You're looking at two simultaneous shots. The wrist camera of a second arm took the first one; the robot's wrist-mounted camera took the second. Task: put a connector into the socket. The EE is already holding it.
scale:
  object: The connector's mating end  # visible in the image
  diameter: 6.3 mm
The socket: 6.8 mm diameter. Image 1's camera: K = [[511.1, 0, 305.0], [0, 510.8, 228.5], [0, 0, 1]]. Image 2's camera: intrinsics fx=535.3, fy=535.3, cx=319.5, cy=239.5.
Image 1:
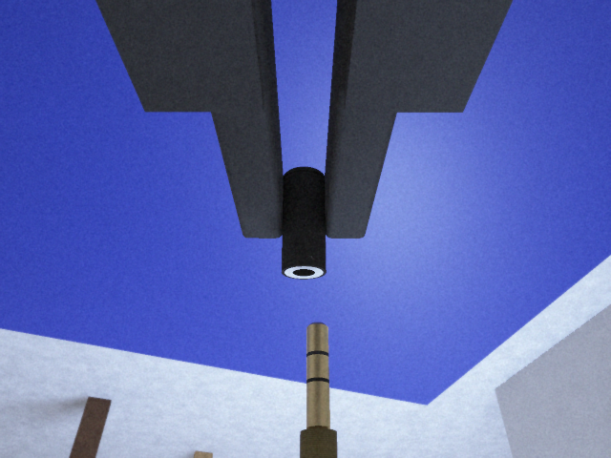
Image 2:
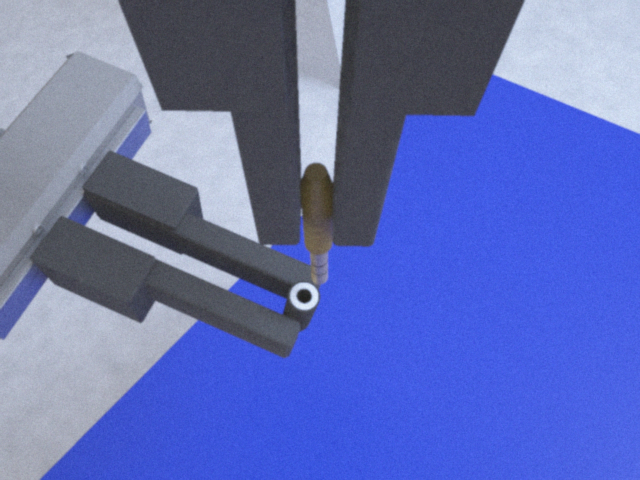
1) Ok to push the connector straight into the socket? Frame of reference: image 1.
No. Tilt the connector's rear end 10 degrees away from the camera, pivoting on its tip. Shift the connector 4.0 mm left and 3.0 mm toward the camera. Then push it straight in.
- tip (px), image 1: [317, 324]
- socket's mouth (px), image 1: [303, 272]
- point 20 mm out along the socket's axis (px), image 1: [303, 339]
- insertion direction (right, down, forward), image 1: [0.00, -0.92, 0.40]
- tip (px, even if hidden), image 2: [319, 277]
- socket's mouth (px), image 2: [304, 296]
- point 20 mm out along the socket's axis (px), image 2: [310, 279]
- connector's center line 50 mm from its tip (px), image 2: [317, 212]
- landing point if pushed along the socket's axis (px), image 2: [314, 290]
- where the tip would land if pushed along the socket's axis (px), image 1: [316, 275]
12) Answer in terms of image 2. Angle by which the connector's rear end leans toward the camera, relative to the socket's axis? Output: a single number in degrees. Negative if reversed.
0
